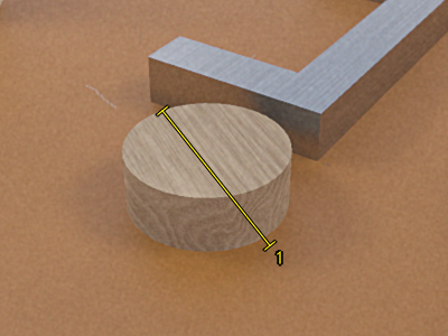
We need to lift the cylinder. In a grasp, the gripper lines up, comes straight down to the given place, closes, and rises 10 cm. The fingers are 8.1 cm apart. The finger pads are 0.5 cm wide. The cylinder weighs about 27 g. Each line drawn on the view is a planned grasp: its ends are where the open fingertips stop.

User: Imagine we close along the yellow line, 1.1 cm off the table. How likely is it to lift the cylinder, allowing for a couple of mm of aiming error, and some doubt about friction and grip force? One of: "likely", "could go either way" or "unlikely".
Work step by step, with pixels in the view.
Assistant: Open fingertips: (162, 110) and (269, 245)
Way in: clear.
The fingers overlap it by 0.9 cm from their tips.
Width at the pads: 5.2 cm
Once gripped, the pads press on it head-on.
Weight: about 27 g
Center of mass: (207, 173), 0.2 cm horizontally from the middle of where it's gripped
The pads can hold that.
Answer: likely
